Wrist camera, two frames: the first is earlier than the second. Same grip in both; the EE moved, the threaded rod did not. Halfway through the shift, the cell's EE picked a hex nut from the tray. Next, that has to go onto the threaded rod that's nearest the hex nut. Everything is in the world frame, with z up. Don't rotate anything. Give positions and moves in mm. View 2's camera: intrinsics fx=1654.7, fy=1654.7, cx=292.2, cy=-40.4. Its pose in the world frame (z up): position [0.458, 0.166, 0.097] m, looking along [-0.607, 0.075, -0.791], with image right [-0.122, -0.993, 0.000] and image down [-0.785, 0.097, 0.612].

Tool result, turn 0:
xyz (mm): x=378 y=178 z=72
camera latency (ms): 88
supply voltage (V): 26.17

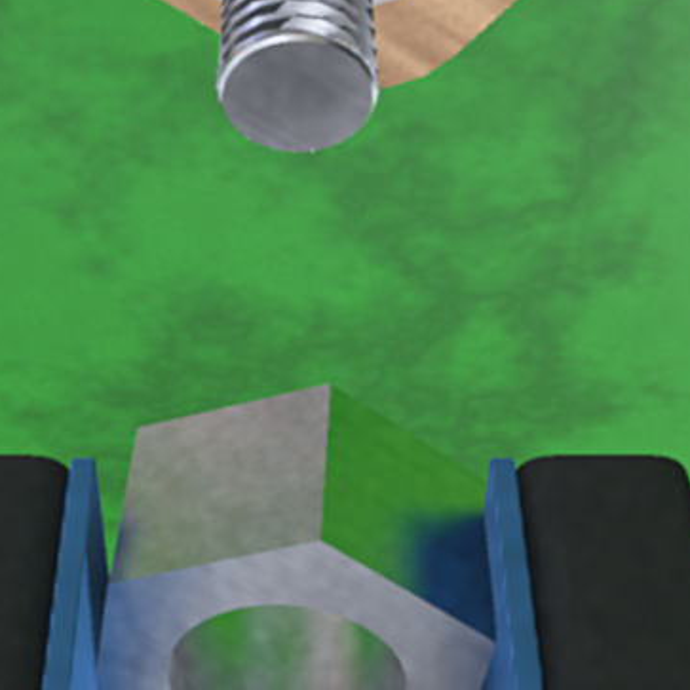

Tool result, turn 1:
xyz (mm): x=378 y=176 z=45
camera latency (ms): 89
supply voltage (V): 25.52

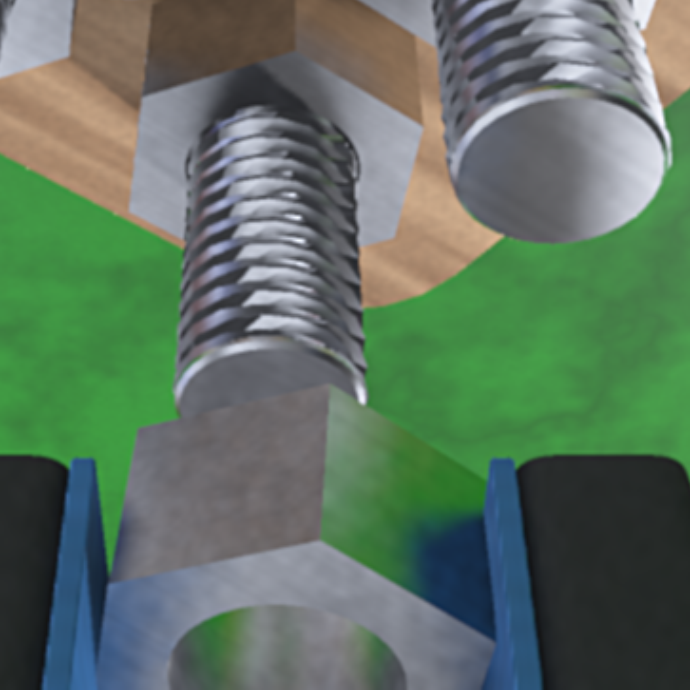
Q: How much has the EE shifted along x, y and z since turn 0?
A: x=0 y=-2 z=-27
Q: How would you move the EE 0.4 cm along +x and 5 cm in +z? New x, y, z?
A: x=382 y=176 z=95
